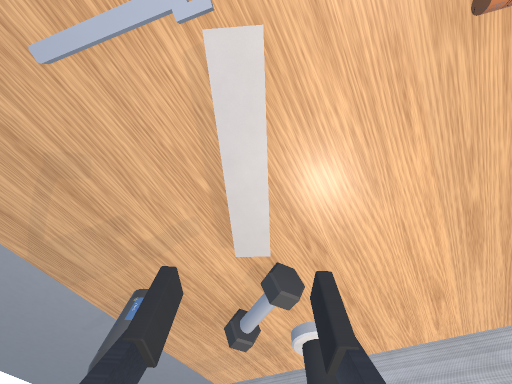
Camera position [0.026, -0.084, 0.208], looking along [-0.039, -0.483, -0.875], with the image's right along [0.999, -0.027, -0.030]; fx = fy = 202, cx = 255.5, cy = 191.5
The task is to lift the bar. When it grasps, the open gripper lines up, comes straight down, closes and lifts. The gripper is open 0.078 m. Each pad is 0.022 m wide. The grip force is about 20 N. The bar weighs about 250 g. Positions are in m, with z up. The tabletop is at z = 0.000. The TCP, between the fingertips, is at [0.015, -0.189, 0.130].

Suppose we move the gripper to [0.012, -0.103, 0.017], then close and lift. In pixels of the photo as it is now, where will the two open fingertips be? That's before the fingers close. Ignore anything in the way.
[203, 105] and [292, 106]

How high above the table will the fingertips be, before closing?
0.017 m

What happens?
It's held firmly, and lifts cleanly.
